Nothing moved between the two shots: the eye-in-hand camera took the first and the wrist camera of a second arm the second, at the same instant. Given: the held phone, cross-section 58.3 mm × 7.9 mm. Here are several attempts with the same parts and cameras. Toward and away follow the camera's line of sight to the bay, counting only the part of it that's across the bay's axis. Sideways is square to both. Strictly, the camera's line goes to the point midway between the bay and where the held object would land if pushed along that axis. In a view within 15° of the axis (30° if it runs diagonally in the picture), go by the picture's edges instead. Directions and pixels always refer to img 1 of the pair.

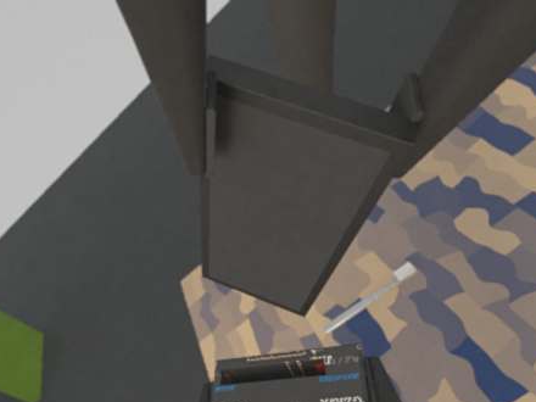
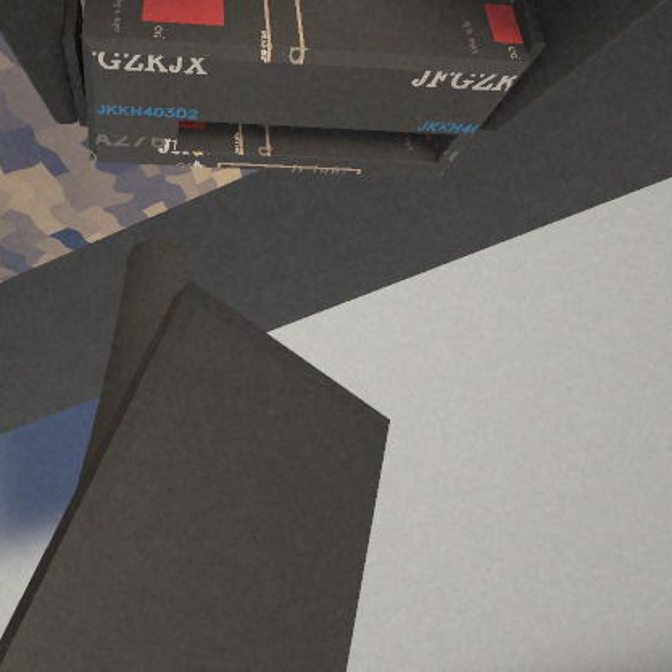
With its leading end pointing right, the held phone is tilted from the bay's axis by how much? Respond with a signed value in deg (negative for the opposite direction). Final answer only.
-14
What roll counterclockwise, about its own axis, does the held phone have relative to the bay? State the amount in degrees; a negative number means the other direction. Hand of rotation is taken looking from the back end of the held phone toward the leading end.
-22
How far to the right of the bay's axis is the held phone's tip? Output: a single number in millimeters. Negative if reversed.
+15.0
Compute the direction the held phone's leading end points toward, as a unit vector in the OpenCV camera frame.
[0.01, 0.36, 0.93]
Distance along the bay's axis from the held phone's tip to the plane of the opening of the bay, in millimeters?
39.9 mm

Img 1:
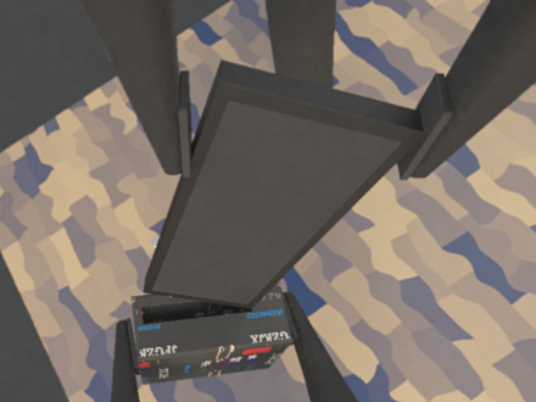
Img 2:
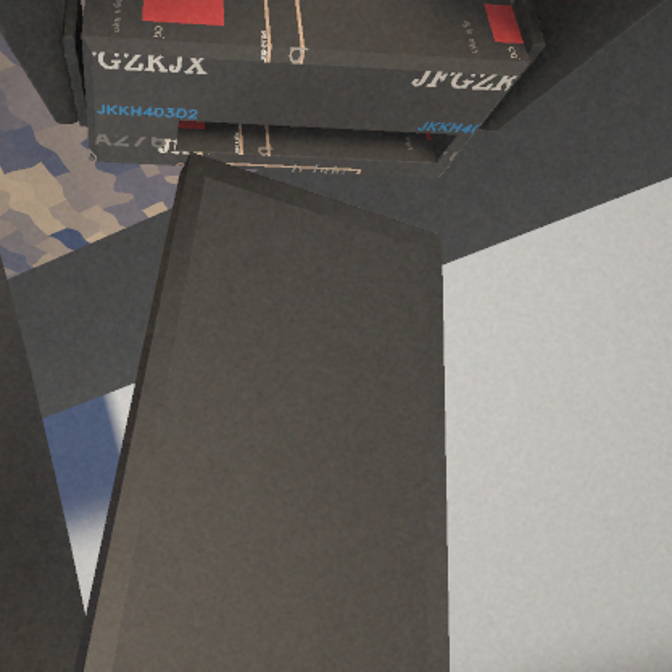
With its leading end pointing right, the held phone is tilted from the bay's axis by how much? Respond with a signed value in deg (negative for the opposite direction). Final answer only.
-10
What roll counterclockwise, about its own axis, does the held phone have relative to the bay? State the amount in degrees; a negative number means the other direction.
-12
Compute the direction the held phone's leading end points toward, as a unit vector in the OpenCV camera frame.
[-0.25, 0.37, 0.89]
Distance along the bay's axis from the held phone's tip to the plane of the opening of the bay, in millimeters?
13.6 mm

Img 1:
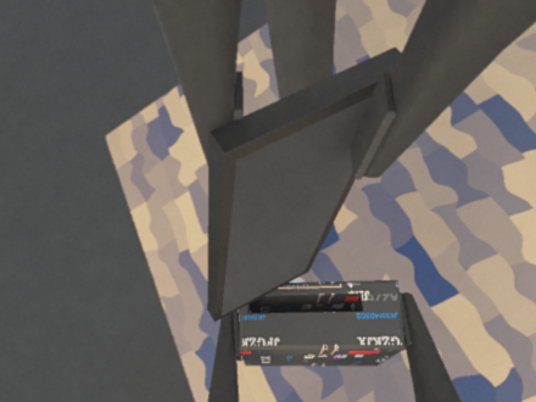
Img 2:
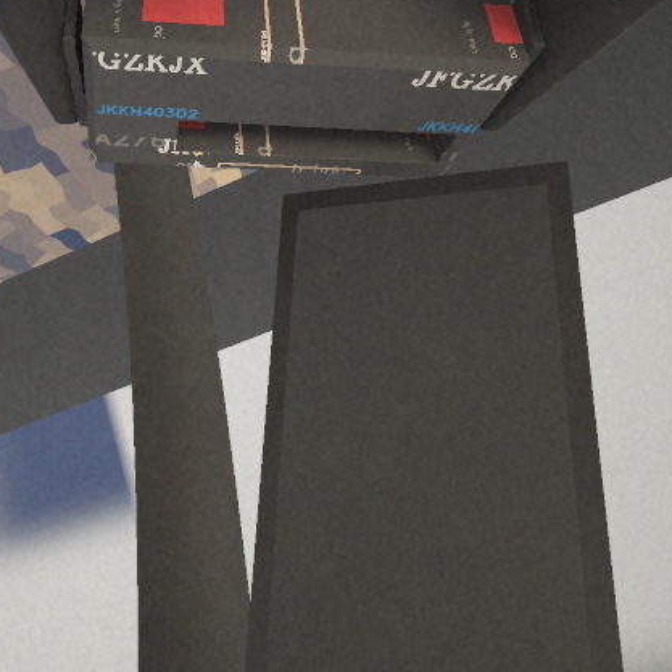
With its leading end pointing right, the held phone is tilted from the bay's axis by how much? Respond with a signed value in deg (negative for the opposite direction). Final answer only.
-7
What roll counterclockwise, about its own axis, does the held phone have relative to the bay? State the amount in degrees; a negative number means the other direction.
+30
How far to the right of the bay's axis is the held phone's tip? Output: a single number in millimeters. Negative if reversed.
-24.5
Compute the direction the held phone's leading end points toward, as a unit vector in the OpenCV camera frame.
[0.01, 0.36, 0.93]
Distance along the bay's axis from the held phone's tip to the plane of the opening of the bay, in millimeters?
6.6 mm

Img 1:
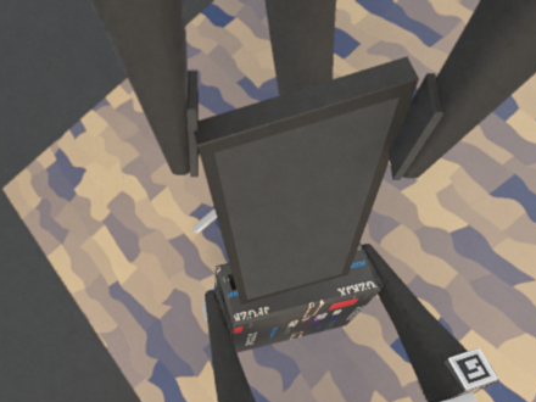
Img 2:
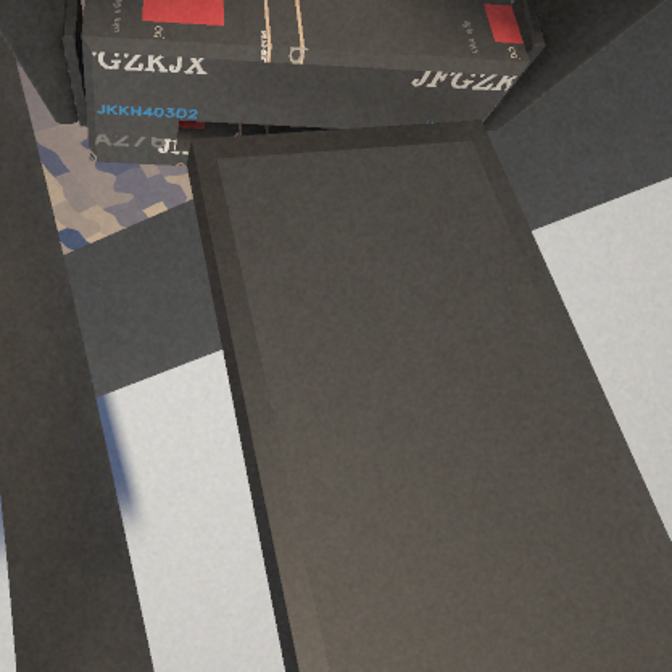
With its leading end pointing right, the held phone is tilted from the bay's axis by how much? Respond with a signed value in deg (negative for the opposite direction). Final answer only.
+7
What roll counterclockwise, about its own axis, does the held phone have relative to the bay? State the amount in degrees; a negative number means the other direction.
-1
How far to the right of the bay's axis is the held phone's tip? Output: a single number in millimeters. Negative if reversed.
+7.8
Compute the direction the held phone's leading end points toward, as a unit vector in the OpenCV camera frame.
[0.16, 0.32, 0.93]
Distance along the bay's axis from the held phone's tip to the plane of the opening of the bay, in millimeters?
9.4 mm
